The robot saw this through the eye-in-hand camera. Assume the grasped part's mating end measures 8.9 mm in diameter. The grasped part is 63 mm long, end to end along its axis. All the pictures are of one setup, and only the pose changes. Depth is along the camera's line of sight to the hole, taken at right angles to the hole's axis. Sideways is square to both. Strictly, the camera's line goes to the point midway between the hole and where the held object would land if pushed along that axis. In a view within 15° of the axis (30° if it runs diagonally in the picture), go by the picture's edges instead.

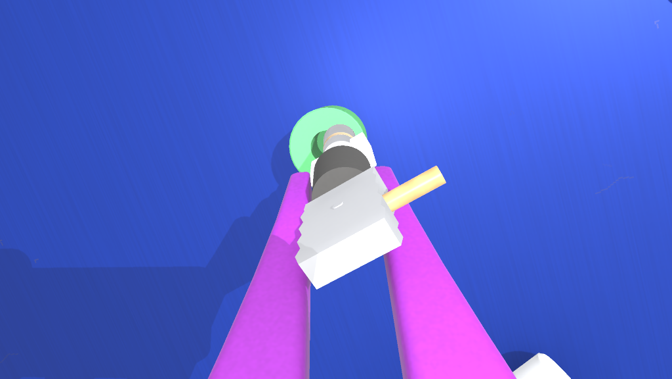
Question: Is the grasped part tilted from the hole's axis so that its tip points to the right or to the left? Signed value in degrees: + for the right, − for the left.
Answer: -6

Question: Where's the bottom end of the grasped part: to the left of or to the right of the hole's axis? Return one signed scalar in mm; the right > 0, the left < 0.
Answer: +3.6

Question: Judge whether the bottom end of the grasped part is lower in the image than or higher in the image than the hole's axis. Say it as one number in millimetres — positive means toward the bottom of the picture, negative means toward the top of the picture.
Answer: -2.2

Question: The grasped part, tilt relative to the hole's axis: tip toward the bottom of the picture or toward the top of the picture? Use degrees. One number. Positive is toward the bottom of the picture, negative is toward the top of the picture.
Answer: -9
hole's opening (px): (327, 147)

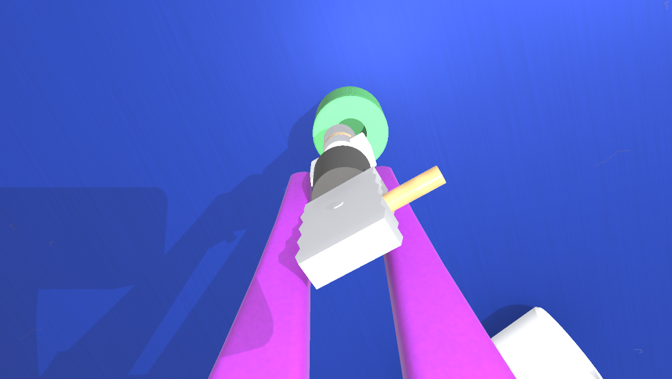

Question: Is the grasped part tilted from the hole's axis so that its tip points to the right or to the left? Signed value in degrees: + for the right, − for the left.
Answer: -1

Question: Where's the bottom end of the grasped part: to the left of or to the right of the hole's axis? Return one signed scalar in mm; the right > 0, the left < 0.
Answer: -3.0

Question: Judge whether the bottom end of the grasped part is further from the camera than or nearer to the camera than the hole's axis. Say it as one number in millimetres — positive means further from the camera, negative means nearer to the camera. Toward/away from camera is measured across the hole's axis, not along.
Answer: 0.0

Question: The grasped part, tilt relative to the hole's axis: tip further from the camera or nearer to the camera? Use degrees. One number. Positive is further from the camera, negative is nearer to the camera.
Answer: 0
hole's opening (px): (350, 134)

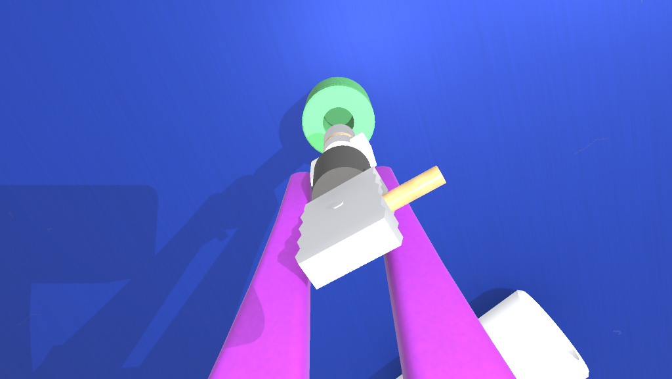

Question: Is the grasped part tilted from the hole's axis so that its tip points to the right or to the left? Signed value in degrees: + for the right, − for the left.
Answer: -1

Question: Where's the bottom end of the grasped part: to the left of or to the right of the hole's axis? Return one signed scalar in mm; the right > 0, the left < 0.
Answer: +0.3

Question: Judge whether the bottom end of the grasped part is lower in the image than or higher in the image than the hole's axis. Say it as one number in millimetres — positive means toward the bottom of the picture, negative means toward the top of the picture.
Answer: +1.8

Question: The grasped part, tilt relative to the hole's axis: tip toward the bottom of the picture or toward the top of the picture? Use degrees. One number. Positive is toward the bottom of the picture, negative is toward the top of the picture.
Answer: +1
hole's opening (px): (338, 122)

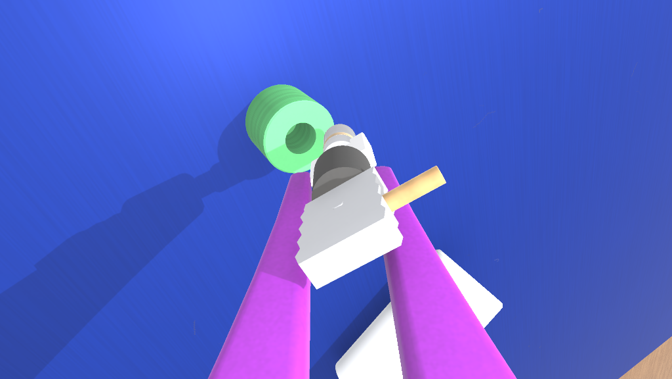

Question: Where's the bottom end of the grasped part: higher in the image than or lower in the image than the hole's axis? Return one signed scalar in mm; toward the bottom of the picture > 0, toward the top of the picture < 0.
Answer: -6.6

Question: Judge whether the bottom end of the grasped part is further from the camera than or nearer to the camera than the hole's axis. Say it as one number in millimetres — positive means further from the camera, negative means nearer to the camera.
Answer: +5.7

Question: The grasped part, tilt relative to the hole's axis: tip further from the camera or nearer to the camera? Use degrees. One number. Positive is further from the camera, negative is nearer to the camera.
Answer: +25
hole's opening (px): (300, 138)

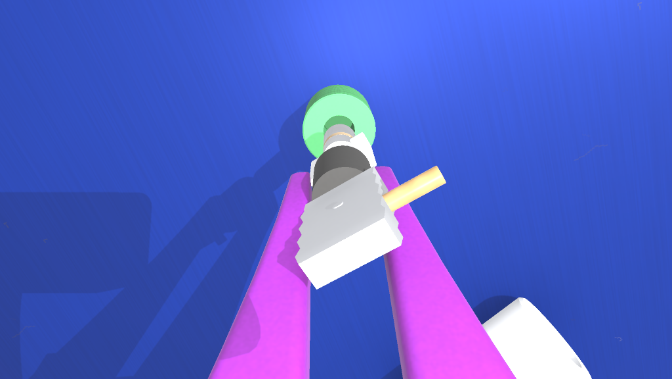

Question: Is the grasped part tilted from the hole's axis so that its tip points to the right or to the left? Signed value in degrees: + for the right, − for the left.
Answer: 0

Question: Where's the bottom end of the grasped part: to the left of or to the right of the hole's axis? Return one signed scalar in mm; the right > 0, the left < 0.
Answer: 0.0

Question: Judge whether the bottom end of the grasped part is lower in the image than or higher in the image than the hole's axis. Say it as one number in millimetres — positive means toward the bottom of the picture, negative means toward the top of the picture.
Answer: -0.1

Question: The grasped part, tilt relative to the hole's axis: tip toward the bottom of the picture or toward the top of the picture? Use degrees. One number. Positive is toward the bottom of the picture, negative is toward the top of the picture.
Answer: 0
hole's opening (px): (339, 130)

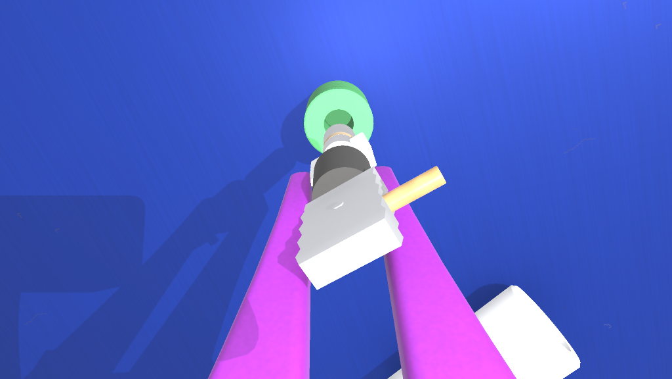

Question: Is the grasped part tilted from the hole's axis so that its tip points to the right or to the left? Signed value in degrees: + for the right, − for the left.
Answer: 0

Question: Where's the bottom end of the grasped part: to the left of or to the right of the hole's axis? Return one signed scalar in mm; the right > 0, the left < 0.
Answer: -0.1

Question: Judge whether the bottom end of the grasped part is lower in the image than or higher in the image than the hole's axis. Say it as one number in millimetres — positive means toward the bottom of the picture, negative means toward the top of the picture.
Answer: 0.0

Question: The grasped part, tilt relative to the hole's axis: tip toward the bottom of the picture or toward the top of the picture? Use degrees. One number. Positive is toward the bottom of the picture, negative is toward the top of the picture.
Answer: 0
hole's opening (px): (338, 124)

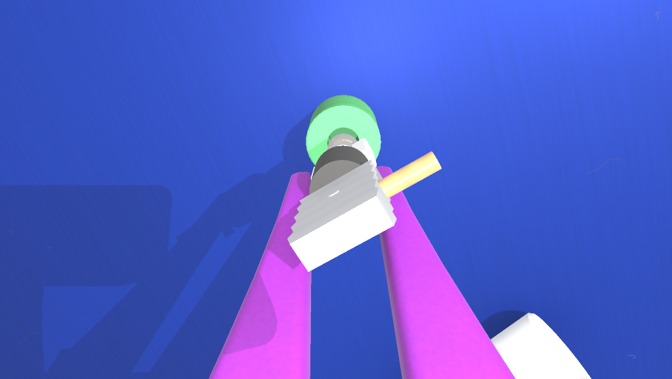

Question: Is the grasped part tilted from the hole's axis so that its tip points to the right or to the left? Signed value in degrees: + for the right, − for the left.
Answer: 0

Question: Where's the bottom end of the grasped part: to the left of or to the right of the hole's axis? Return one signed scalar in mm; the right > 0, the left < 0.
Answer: 0.0

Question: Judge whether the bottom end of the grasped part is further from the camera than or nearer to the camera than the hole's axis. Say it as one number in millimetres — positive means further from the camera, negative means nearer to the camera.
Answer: +0.1

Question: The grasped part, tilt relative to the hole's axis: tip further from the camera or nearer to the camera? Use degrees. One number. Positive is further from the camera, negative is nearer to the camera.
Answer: +5
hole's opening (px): (343, 143)

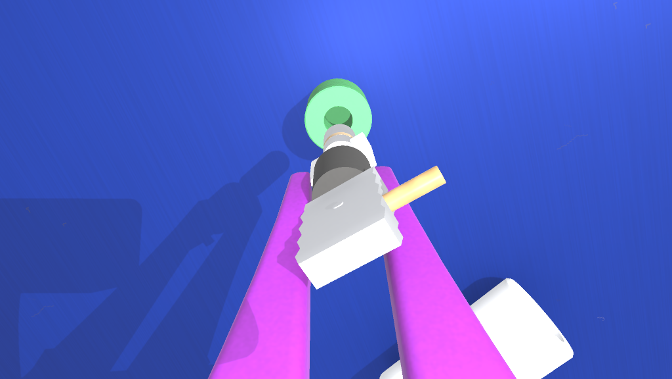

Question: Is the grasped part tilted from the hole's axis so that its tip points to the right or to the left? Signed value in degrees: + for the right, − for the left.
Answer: 0

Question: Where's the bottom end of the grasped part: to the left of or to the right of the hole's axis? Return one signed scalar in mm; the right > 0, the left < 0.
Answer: 0.0

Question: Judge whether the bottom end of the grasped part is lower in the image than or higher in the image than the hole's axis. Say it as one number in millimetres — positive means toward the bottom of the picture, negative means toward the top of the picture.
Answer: 0.0

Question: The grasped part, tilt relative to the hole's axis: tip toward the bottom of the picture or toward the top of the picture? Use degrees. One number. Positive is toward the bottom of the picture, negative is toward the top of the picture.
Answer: 0
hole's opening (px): (338, 120)
